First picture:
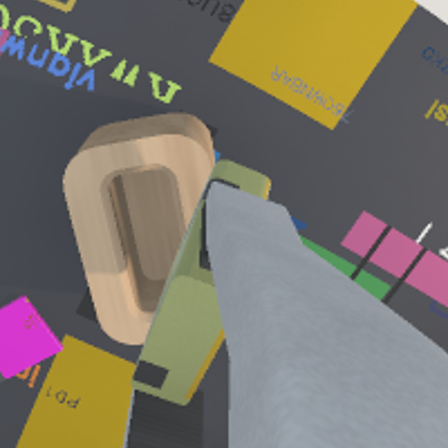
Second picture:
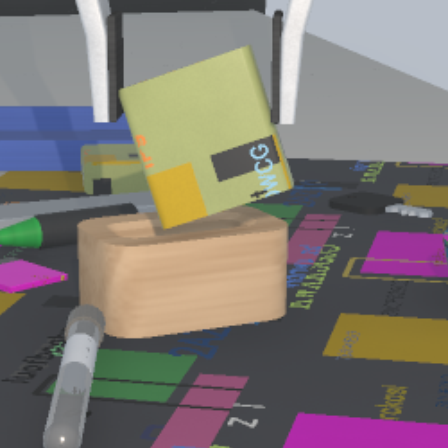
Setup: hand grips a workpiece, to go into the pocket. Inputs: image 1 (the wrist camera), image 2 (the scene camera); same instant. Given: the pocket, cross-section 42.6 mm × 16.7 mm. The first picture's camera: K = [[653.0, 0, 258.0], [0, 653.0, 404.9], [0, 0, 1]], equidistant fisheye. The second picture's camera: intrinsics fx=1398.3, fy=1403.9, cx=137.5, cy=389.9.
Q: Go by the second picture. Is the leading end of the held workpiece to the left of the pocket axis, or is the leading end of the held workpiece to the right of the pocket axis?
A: right
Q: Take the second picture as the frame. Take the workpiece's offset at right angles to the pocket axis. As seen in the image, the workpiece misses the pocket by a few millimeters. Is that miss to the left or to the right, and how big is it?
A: To the right, 14.0 mm
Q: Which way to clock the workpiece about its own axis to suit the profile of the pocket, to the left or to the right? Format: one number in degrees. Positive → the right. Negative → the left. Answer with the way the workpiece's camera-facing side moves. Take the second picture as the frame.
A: 29
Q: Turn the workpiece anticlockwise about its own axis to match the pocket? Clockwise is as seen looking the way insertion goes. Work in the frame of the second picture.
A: yes
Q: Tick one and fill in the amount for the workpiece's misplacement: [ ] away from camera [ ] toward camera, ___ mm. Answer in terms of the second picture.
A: Toward camera, 14.9 mm
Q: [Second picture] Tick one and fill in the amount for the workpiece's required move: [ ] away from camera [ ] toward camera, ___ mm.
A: Away from camera, 14.9 mm
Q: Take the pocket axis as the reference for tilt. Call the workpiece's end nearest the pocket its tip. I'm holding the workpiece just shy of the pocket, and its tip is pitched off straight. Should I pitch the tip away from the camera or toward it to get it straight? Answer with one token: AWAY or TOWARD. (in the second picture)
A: AWAY
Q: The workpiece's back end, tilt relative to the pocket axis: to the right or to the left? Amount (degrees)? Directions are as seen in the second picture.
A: left, 18 degrees
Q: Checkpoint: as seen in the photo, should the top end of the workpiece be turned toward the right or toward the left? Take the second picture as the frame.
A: right
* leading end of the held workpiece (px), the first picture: (218, 227)
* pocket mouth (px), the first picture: (150, 247)
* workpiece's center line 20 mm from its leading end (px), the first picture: (201, 278)
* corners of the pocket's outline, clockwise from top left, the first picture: (104, 179), (167, 168), (194, 309), (137, 318)
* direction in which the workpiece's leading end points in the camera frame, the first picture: [0.14, -0.79, 0.60]
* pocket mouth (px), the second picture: (182, 224)
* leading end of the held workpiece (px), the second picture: (228, 206)
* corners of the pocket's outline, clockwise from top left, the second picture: (108, 225), (232, 212), (256, 223), (128, 237)
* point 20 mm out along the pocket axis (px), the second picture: (181, 159)
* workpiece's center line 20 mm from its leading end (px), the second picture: (207, 141)
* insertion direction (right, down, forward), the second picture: [0.01, 0.94, 0.34]
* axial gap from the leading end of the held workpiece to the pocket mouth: 8.9 mm
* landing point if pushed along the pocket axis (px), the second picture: (228, 235)
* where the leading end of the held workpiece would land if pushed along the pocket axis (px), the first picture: (217, 214)
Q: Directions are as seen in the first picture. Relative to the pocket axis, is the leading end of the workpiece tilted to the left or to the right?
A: right
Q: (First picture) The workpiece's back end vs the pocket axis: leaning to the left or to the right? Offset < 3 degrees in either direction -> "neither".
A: left
